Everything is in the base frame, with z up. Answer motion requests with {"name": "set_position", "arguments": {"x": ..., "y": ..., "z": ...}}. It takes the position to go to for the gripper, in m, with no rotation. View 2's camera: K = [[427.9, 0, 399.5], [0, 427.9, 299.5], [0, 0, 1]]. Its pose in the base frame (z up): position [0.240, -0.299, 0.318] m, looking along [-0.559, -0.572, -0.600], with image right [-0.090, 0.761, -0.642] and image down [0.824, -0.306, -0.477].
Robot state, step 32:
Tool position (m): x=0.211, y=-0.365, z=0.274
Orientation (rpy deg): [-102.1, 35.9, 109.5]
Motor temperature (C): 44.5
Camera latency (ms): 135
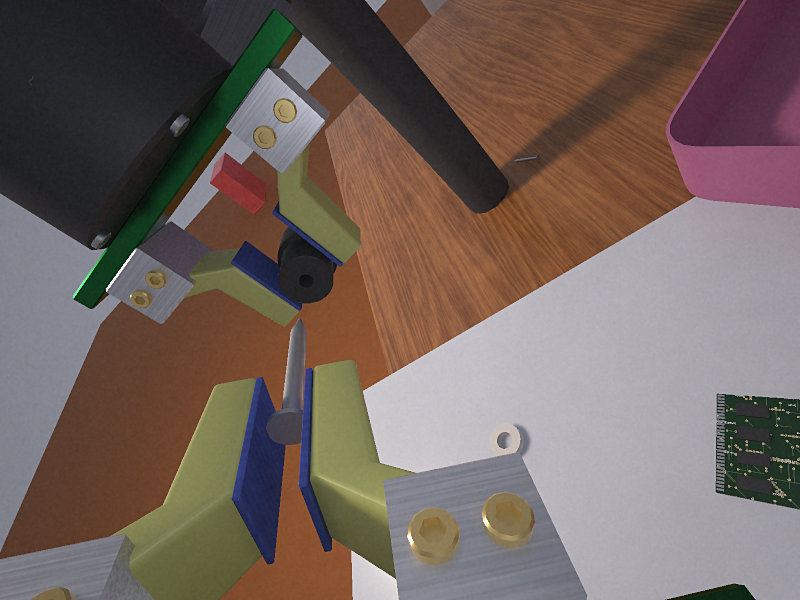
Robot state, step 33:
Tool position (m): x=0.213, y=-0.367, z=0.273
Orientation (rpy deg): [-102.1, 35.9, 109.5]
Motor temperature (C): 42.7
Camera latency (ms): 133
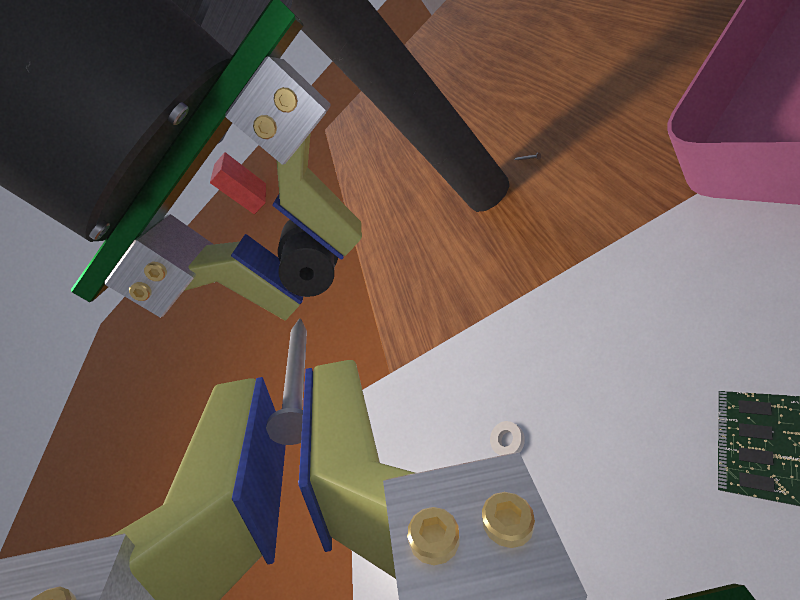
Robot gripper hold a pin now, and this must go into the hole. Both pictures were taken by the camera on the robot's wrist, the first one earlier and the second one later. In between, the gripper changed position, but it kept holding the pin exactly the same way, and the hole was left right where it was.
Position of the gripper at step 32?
x=0.211, y=-0.365, z=0.274

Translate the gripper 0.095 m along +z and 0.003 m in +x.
{"name": "set_position", "arguments": {"x": 0.216, "y": -0.367, "z": 0.368}}
